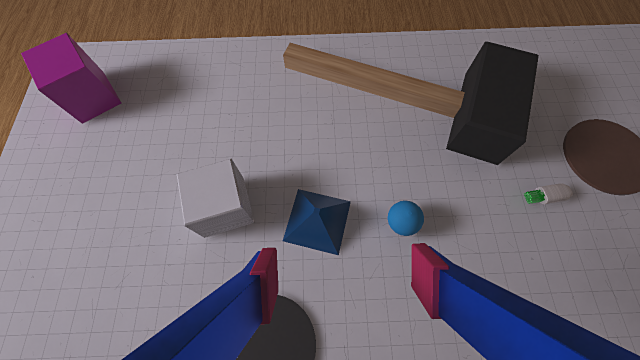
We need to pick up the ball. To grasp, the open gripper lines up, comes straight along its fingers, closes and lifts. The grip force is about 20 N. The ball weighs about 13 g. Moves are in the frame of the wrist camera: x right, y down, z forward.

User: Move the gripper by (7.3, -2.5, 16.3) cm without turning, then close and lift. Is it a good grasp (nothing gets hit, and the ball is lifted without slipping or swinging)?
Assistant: No

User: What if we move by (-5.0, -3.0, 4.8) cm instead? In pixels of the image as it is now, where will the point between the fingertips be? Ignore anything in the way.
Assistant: (255, 195)

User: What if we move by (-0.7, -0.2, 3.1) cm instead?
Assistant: (327, 247)
